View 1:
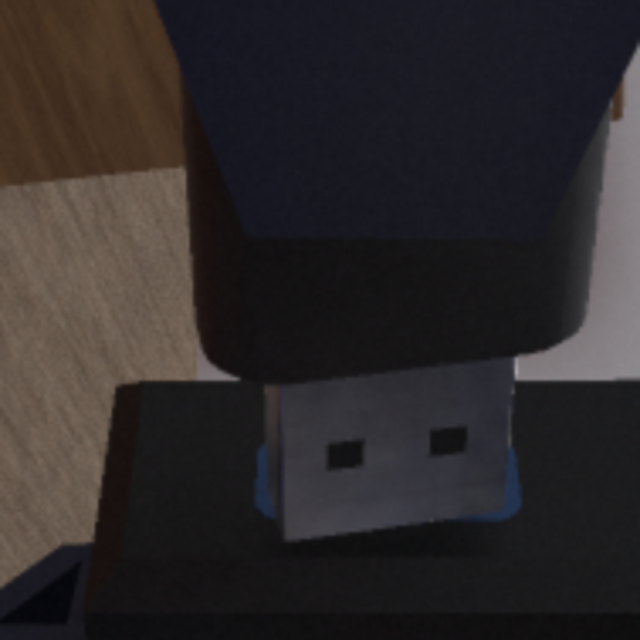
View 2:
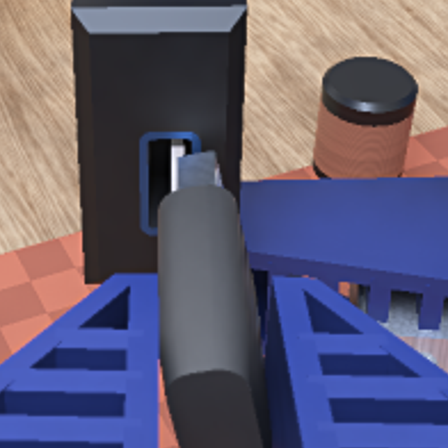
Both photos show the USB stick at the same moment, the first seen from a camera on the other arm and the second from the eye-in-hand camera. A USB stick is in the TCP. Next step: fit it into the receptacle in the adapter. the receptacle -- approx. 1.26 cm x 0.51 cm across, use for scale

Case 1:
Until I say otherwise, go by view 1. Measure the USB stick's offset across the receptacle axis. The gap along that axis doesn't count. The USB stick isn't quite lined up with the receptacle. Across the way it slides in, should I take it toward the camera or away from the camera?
away
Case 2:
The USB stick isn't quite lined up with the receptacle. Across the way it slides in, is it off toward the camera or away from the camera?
toward
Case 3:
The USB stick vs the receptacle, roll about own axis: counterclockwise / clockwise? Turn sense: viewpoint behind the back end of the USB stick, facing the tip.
Counterclockwise
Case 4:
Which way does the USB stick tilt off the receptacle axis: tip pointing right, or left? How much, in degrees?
0.0 deg
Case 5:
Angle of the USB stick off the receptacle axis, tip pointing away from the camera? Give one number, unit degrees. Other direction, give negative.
0.0
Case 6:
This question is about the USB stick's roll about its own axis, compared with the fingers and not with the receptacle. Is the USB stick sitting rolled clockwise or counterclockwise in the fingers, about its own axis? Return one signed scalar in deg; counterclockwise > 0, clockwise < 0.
13.1
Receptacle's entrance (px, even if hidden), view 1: (387, 477)
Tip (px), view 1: (384, 501)
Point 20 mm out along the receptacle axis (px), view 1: (396, 170)
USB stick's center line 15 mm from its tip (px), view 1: (391, 271)
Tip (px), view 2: (205, 195)
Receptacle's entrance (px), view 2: (170, 185)
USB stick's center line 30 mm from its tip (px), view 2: (214, 365)
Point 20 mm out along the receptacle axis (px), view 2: (171, 287)
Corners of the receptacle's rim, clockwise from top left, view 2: (147, 139), (192, 138), (191, 228), (148, 228)
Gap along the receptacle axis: 1.9 mm
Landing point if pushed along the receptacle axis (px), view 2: (204, 186)
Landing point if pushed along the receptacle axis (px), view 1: (383, 527)
